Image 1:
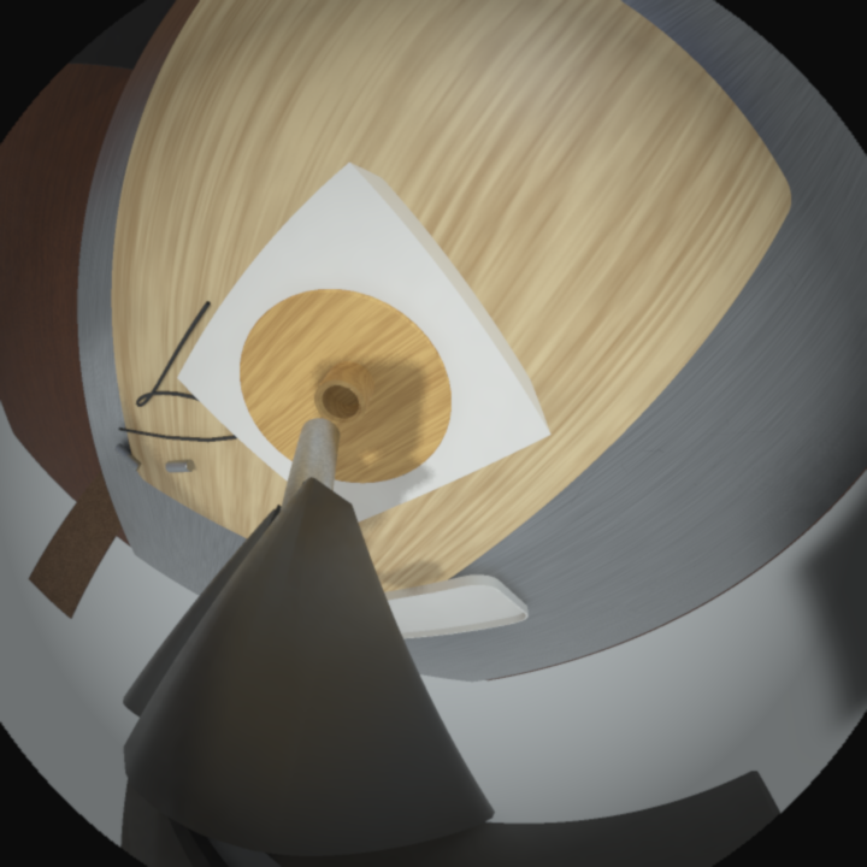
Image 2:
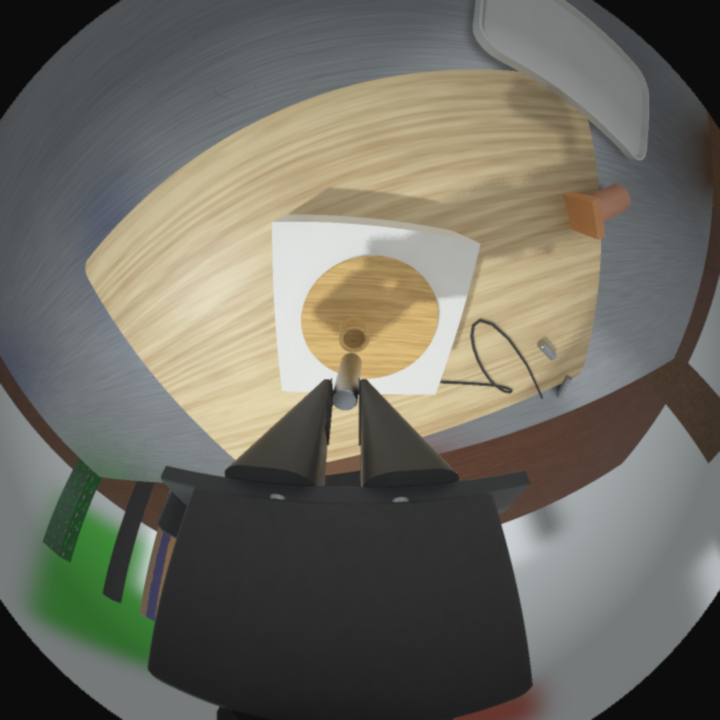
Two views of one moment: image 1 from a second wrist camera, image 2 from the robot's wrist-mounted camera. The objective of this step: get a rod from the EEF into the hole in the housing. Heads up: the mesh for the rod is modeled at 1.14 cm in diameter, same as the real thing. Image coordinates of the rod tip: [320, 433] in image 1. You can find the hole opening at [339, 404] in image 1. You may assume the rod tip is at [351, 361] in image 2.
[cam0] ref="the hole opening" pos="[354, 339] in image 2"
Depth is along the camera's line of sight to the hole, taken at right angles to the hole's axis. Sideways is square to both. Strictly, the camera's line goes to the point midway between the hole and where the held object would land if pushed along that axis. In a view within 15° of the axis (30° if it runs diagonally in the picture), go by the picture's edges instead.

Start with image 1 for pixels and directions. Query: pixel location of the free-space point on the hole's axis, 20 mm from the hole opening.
[319, 441]
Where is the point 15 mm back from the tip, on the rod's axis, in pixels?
[313, 470]
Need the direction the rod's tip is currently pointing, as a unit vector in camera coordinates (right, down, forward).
[-0.12, -0.62, 0.77]
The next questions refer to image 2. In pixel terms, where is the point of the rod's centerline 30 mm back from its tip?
[345, 393]
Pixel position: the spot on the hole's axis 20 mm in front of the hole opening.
[356, 359]
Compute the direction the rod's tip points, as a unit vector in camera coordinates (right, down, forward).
[0.07, -0.46, 0.89]
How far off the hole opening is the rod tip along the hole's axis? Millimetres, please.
19.9 mm
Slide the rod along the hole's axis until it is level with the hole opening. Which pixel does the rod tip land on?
[349, 342]
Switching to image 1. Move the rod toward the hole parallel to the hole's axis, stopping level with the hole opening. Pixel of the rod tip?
[340, 396]
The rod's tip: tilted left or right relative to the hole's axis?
Left
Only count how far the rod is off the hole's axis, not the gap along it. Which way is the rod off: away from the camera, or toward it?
toward
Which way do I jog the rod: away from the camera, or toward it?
away
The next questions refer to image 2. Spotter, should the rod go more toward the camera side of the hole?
Yes
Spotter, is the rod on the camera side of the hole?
No
